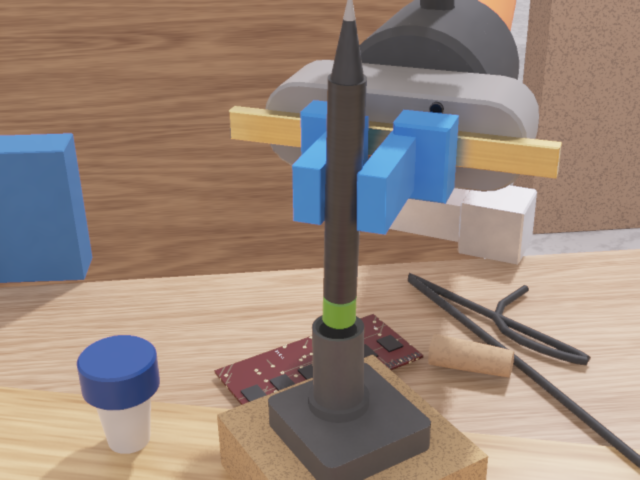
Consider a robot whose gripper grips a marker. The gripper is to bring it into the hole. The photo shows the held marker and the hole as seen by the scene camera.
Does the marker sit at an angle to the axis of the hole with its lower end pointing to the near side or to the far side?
Far side

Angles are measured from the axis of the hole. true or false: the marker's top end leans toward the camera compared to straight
true

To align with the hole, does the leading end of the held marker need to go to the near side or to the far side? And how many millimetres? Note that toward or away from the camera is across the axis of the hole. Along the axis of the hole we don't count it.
0.5 mm to the far side

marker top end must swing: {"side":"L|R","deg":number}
{"side":"L","deg":2}

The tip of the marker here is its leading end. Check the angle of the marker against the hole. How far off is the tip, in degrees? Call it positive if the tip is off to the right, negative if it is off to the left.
-2°

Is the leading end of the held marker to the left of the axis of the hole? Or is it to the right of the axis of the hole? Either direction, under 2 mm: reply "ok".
ok

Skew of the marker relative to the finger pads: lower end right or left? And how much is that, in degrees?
3° left

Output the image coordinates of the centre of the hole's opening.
[338, 326]

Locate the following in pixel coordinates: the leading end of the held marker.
[339, 320]

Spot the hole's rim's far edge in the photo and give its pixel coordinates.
[337, 315]

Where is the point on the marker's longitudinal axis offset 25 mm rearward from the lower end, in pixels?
[341, 260]

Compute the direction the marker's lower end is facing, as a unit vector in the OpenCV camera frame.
[-0.02, 0.83, 0.55]

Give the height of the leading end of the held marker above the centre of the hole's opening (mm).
2.7

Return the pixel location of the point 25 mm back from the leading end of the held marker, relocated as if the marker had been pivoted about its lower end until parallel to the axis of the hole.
[338, 256]

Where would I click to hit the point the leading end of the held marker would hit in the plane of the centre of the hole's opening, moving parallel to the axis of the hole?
[339, 326]
